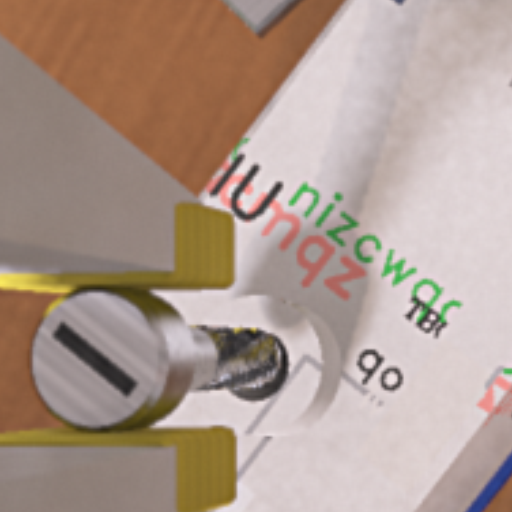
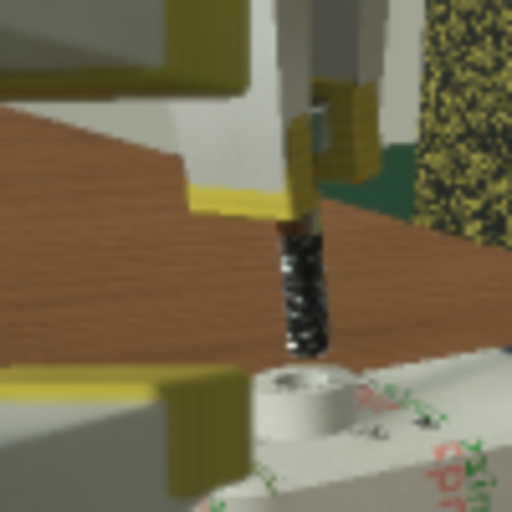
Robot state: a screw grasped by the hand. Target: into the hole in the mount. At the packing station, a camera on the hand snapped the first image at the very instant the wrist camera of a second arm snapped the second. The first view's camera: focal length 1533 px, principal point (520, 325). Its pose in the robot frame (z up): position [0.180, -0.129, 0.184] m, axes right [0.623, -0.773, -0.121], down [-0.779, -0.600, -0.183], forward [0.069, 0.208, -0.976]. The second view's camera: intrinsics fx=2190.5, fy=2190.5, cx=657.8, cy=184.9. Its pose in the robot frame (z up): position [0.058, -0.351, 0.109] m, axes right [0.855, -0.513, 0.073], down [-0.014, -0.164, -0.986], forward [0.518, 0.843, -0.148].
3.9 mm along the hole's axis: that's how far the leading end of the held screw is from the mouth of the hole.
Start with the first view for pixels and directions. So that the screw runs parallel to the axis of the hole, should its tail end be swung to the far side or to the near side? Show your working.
If it were straight, the screw would be seen about 21° from end-on
It's seen about 20° from end-on
Its tail end leans 21 - 20 = 1° to the near side, so its leading end points to the far side
Answer: Far side
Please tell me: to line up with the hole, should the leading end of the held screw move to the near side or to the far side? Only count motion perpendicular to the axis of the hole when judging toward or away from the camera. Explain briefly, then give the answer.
The first view: leading end at (253, 357), hole at (254, 365)
The second view: leading end at (310, 352), hole at (301, 379)
Let g be the gap along the axis, d the offset away from the first view's camera, and s the offset downward in the first view
s ≈ -0.7 mm
In the first view it looks 0.3 mm out along the axis: 0.36 g + 0.93 d + 0.01 s = 0.3
In the second view it looks 3.7 mm out along the axis: 0.96 g + 0.19 d - 0.21 s = 3.7
Solving: g = 3.9 mm, d = -1.2 mm
Answer: Far side
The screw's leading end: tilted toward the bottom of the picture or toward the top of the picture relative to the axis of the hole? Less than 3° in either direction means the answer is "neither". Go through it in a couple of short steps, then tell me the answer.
Leading end at (253, 357)
30 mm back along its center line: (123, 359)
If it were straight, that would be at (115, 330)
The difference has a component of 26.7 px toward the bottom of the picture
At about 12.62 px/mm, that's 26.7 / 12.62 = 2.1 mm
Its tail end leans asin(2.1 / 30) = 4° that way, so its leading end points toward the top of the picture
Answer: Up
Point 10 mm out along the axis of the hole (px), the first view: (216, 358)
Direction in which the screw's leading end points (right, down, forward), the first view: [0.17, 0.02, 0.99]
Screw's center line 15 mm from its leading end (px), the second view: (301, 247)
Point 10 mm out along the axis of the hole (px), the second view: (297, 308)
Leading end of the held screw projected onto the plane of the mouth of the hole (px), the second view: (311, 379)
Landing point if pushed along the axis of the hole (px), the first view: (267, 360)
